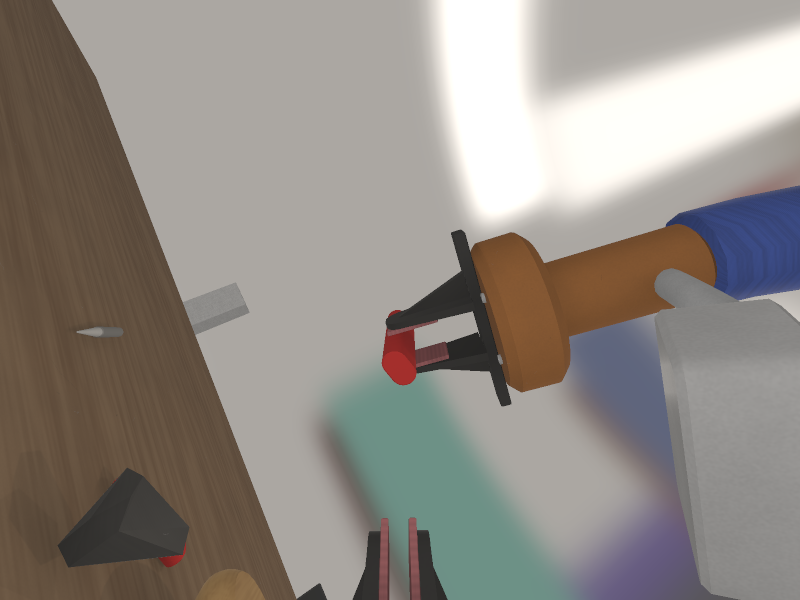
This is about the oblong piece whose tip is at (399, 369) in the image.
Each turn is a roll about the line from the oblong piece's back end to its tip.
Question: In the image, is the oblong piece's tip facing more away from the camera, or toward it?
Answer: Toward

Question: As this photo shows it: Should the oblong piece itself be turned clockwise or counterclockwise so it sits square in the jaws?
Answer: Clockwise
